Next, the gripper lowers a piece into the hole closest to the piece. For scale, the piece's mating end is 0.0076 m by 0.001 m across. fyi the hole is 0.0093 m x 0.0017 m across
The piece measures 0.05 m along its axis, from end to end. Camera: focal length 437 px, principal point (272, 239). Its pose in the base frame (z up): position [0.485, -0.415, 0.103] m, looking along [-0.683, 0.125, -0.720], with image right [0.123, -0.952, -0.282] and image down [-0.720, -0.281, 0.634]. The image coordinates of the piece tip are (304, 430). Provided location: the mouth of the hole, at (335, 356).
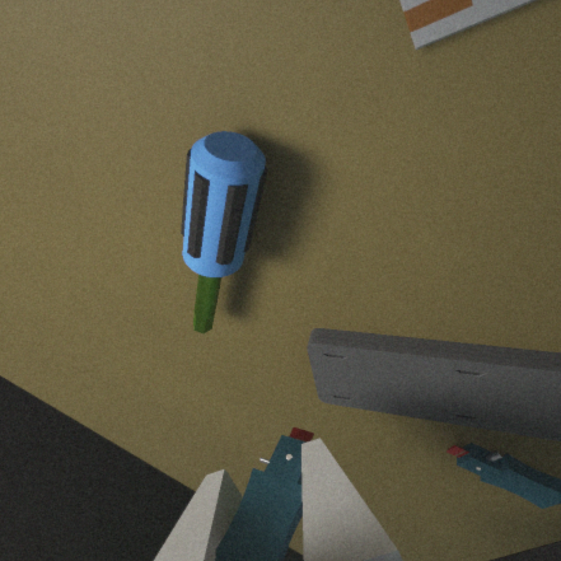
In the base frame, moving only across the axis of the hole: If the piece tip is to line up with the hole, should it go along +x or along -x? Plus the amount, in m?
0.0071 m +x
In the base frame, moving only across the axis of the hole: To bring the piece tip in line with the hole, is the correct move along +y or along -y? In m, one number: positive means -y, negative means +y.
+0.0042
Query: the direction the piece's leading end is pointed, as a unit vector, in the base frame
[-0.17, -0.15, -0.97]
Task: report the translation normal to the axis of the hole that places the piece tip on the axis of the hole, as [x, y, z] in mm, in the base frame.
[7.1, -4.2, 0.0]
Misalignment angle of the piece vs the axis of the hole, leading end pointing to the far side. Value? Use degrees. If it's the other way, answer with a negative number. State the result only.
+10.5
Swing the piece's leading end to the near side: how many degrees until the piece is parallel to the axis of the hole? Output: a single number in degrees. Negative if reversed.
+10.5
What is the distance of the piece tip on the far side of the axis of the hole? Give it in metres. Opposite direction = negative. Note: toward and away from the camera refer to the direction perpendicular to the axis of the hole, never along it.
+0.0067
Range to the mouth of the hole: 17.0 cm
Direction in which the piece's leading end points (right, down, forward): [0.40, -0.45, 0.80]
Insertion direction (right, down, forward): [0.28, -0.63, 0.72]
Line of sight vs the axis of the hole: 55.7 deg
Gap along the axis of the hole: 0.0274 m
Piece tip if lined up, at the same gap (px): (320, 426)
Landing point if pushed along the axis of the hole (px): (320, 363)
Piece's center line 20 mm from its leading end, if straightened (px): (289, 492)
